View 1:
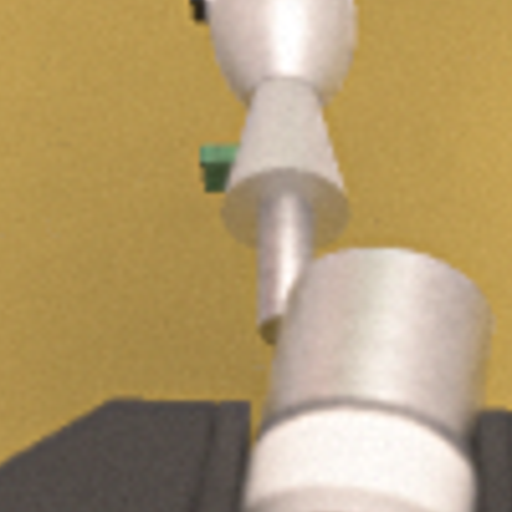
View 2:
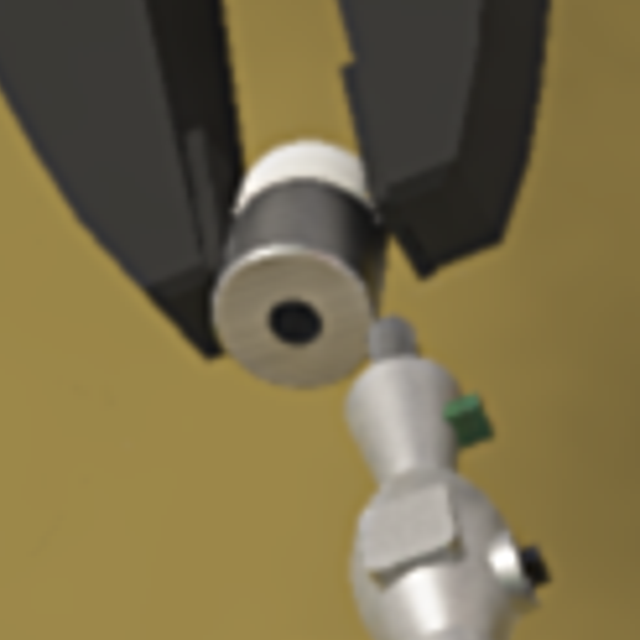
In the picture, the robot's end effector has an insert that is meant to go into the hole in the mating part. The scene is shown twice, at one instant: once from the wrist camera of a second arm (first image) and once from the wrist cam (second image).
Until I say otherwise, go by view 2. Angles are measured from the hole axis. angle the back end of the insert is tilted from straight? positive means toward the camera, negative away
+4°
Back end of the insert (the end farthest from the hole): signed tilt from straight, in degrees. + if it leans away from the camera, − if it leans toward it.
-4°
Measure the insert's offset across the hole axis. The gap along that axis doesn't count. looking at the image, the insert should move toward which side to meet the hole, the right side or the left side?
the left side
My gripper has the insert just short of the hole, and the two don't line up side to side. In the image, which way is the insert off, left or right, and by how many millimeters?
Right, 10.0 mm
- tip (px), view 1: (287, 331)
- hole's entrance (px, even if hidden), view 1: (389, 313)
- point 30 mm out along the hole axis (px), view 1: (430, 63)
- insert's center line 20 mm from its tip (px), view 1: (285, 164)
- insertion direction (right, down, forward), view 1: [-0.11, 0.83, -0.55]
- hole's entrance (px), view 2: (295, 322)
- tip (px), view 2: (391, 335)
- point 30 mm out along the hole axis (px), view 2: (258, 505)
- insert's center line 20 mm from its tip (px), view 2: (411, 444)
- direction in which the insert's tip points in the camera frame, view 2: [-0.15, -0.67, 0.73]
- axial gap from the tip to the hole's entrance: 0.6 mm
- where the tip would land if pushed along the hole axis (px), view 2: (391, 332)
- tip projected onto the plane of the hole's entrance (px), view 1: (285, 336)
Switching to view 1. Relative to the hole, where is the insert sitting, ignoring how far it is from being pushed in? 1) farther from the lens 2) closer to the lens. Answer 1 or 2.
1
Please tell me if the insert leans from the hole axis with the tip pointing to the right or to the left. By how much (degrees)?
9 degrees right
